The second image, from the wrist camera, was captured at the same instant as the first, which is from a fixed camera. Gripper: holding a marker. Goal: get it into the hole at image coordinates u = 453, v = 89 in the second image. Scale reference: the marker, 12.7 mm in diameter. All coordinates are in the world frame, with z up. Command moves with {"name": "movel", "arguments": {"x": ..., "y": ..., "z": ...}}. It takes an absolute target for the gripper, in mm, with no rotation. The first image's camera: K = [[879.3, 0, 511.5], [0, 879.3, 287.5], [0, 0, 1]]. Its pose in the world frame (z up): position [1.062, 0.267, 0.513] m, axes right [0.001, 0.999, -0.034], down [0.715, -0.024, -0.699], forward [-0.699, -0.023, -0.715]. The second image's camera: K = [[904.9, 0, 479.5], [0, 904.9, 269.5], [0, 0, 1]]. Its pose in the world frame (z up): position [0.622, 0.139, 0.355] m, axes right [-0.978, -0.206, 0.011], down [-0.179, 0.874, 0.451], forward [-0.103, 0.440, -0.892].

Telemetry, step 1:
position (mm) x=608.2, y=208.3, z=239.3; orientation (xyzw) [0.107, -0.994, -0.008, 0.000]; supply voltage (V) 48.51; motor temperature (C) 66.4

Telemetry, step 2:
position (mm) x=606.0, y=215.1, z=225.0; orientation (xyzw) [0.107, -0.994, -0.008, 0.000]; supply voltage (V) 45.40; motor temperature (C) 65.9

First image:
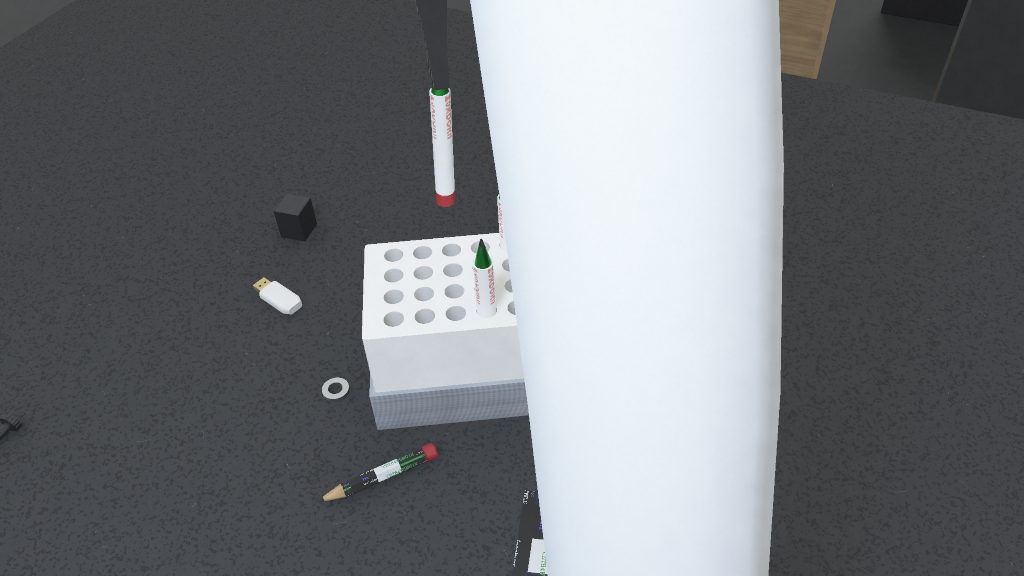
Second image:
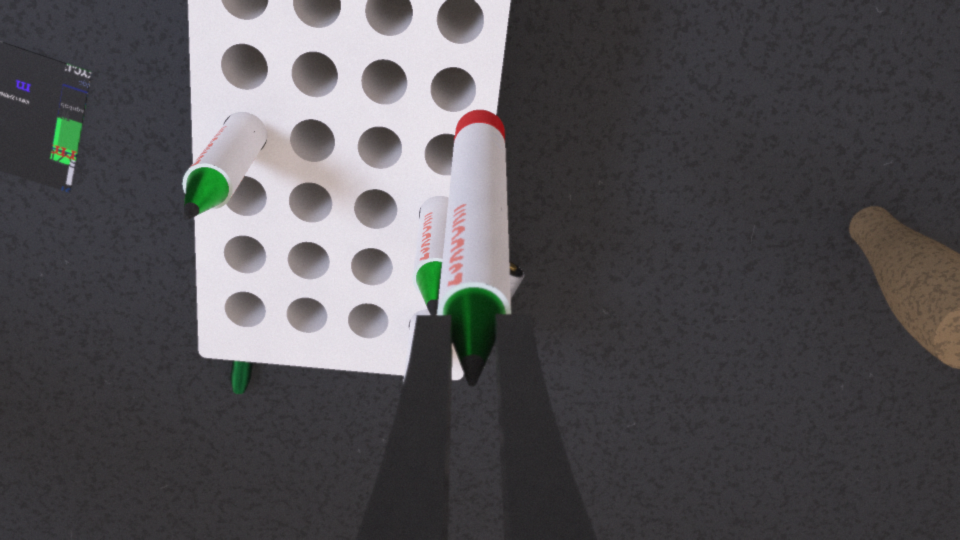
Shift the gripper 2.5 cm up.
{"name": "movel", "arguments": {"x": 606.0, "y": 215.1, "z": 250.0}}
